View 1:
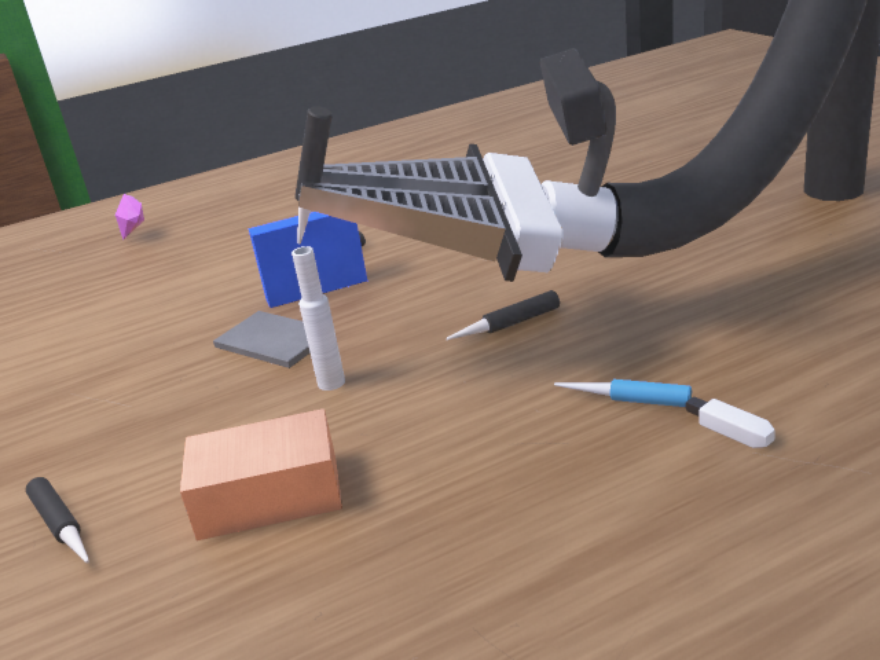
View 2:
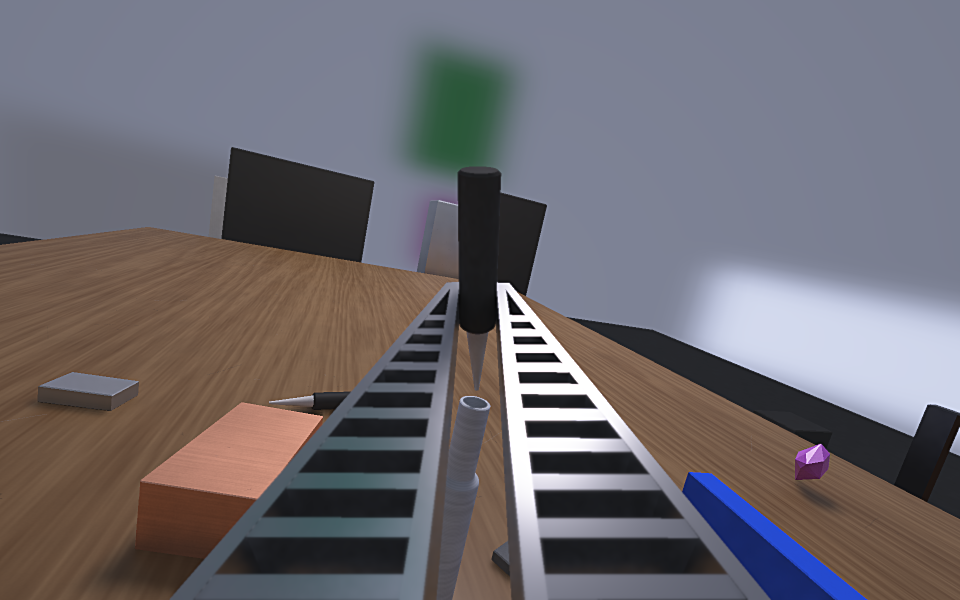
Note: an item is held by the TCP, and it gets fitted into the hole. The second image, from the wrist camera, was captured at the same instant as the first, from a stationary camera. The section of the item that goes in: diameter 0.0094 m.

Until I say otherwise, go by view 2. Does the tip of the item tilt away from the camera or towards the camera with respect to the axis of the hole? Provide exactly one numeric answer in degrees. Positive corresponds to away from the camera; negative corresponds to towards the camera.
20
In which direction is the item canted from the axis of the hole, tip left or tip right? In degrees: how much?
right, 9 degrees
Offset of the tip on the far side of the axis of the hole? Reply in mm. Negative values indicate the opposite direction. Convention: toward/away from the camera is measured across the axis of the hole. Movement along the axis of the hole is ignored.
0.8
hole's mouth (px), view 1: (302, 250)
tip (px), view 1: (299, 243)
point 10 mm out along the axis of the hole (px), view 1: (299, 236)
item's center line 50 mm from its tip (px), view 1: (310, 174)
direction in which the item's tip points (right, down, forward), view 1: [-0.22, 0.78, 0.59]
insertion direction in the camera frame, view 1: [0.13, 0.86, 0.49]
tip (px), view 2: (476, 389)
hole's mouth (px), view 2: (475, 402)
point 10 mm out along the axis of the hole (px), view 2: (480, 380)
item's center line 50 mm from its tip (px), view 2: (478, 284)
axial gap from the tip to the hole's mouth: 5.6 mm
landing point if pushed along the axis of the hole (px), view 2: (474, 401)
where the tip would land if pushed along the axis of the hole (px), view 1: (301, 251)
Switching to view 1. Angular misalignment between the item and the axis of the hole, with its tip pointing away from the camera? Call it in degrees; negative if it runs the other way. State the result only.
12
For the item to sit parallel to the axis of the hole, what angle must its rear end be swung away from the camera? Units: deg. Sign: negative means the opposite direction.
12
